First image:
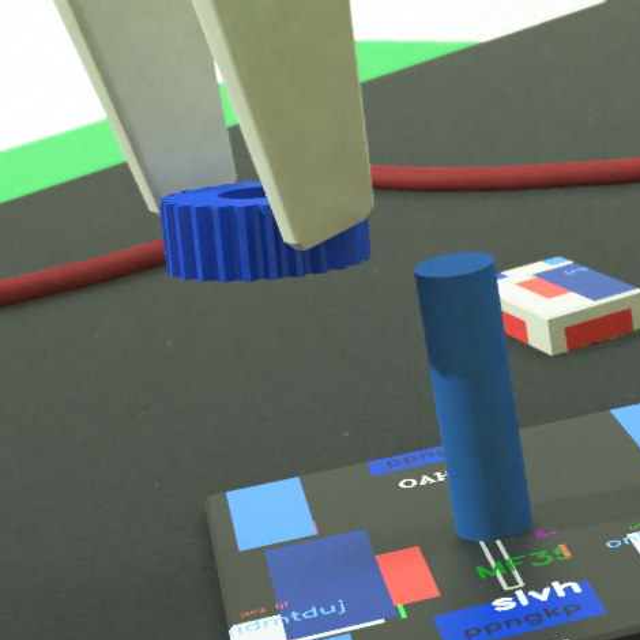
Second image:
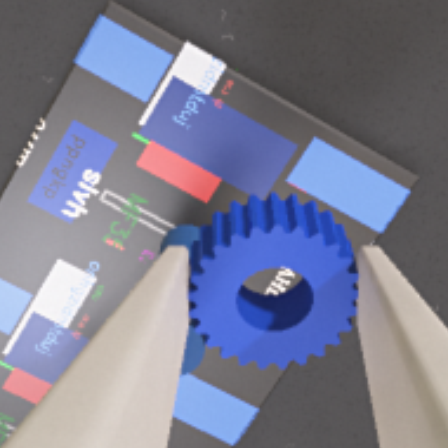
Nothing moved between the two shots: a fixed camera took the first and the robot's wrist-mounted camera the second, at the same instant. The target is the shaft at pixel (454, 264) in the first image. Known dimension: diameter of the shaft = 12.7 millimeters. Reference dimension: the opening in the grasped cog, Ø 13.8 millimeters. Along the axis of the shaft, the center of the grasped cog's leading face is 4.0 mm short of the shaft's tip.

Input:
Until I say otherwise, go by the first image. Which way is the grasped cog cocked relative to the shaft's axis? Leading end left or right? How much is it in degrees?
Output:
5° left
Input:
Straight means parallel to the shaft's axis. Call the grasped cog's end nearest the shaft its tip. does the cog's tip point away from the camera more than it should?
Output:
no
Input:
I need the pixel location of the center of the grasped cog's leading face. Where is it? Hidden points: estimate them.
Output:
[269, 263]
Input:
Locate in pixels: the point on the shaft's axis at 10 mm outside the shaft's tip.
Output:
[444, 203]
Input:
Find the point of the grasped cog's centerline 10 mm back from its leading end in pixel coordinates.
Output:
[263, 199]
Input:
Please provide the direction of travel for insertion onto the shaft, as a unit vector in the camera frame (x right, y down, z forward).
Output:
[0.11, 0.93, 0.34]
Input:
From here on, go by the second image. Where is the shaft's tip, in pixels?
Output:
[172, 348]
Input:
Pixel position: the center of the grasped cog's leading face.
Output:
[270, 263]
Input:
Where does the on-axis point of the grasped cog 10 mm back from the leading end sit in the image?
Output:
[274, 296]
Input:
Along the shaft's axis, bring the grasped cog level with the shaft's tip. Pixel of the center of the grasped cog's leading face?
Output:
[270, 254]
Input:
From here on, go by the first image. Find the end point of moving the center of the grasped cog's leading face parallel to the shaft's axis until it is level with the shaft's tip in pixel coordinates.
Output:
[274, 287]
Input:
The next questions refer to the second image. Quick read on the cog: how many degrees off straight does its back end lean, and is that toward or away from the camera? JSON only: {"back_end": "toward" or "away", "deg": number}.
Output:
{"back_end": "away", "deg": 7}
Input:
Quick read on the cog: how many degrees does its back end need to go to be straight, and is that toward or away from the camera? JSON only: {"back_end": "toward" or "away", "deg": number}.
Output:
{"back_end": "toward", "deg": 7}
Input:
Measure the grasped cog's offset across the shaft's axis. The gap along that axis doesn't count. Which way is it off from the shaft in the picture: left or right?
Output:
Right
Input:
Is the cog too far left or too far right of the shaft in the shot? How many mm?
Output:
Right, 18 mm
